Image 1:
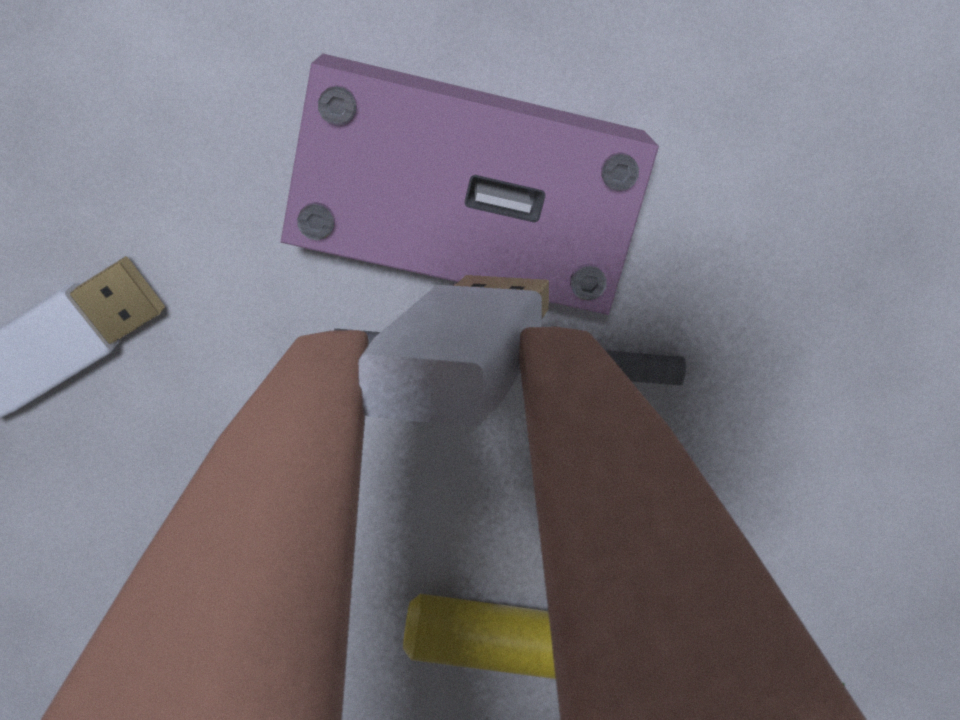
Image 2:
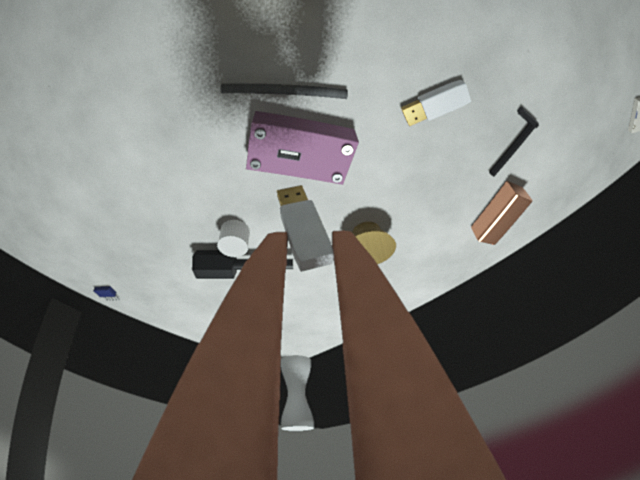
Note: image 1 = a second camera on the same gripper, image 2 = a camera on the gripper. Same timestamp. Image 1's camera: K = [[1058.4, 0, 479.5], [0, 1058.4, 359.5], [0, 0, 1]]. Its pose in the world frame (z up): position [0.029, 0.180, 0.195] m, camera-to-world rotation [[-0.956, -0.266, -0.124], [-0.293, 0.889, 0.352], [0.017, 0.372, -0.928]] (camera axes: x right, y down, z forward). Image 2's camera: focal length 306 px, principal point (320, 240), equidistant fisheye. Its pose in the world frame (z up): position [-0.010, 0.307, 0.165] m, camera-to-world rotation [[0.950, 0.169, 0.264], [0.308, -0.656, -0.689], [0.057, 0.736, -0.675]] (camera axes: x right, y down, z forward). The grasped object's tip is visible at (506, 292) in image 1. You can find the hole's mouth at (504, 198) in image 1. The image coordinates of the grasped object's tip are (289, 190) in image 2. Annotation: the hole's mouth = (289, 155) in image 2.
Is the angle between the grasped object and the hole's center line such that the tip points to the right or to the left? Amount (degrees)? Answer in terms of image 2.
Left, 15°

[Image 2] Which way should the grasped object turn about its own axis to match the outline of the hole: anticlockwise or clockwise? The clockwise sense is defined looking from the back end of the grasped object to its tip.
Clockwise

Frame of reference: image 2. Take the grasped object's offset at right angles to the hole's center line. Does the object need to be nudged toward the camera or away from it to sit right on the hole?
Away from it

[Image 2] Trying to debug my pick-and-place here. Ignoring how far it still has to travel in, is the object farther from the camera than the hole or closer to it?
Closer

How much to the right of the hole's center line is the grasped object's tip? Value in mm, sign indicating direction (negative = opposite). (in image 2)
+0.9

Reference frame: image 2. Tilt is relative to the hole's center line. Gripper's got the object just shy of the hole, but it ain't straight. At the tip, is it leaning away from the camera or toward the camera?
Toward

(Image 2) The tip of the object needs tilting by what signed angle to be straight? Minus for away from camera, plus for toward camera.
-3°
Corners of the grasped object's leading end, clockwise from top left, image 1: (465, 274), (549, 279), (548, 311), (465, 305)
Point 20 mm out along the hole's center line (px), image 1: (509, 228)
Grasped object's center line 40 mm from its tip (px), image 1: (424, 385)
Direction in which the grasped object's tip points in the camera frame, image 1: [0.24, -0.30, 0.92]
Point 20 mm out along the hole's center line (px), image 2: (288, 175)
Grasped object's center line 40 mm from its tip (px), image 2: (315, 259)
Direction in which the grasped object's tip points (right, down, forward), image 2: [-0.31, -0.75, 0.59]
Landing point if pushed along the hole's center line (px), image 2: (290, 148)
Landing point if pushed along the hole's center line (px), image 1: (497, 223)
